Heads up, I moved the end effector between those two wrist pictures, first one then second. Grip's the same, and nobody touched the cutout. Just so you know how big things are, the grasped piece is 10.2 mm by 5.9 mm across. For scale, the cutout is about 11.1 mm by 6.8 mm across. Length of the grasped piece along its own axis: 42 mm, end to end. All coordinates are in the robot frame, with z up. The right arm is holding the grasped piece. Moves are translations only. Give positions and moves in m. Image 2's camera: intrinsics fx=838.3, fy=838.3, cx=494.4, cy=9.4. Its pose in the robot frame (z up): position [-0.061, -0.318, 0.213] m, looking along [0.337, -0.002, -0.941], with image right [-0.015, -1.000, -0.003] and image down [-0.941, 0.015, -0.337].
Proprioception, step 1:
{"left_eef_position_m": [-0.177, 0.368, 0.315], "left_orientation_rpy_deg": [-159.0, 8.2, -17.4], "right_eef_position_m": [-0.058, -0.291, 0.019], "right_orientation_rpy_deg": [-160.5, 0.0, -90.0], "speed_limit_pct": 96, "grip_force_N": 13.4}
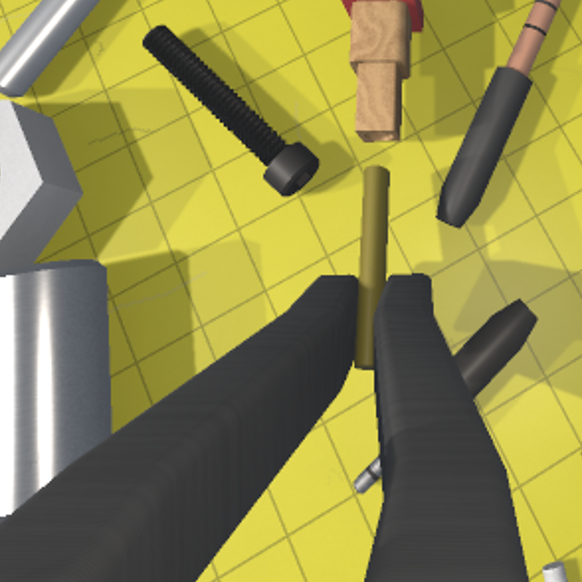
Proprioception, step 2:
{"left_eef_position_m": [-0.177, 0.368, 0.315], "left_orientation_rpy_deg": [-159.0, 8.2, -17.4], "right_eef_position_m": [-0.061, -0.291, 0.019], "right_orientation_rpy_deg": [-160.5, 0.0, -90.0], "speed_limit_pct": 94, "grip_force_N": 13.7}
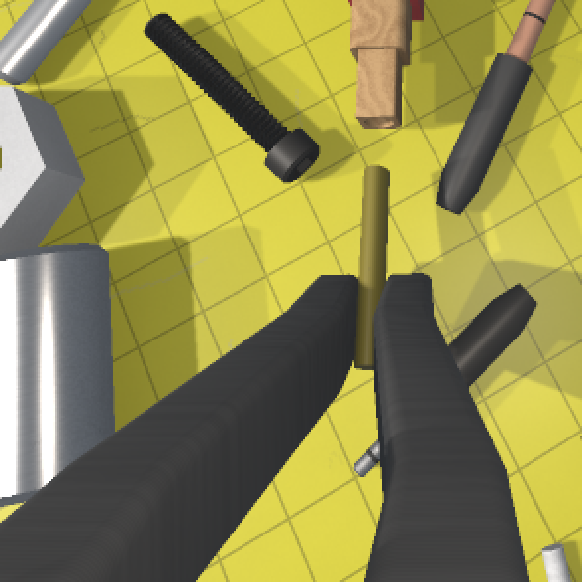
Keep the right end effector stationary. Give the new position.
[-0.061, -0.291, 0.019]
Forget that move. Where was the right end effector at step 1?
[-0.058, -0.291, 0.019]
